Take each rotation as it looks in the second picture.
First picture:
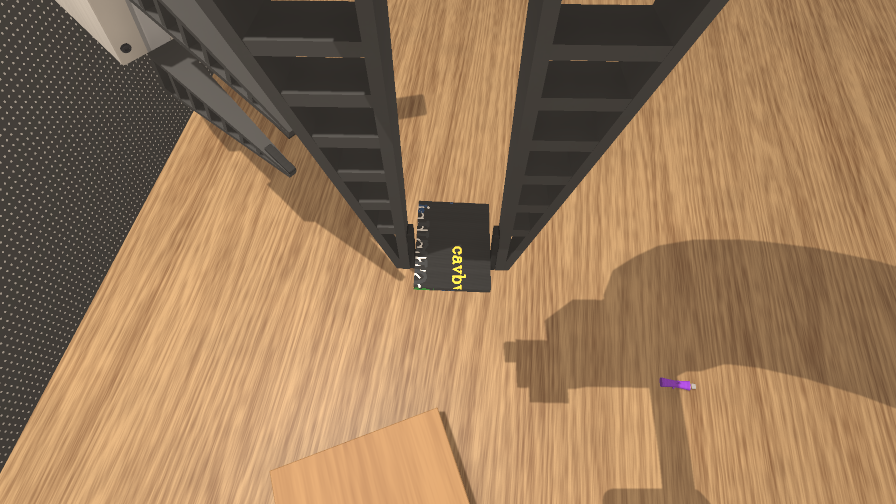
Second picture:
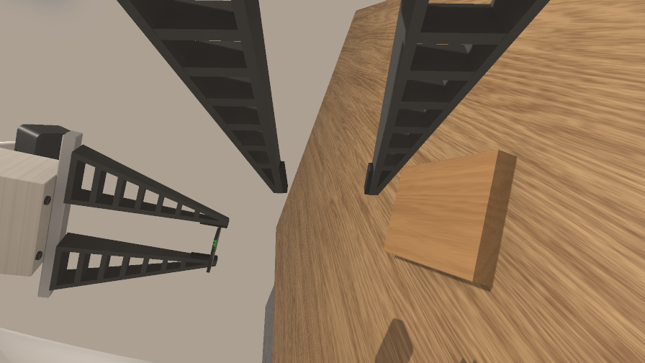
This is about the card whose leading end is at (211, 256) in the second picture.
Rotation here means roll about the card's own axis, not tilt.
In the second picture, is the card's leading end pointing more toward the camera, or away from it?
toward
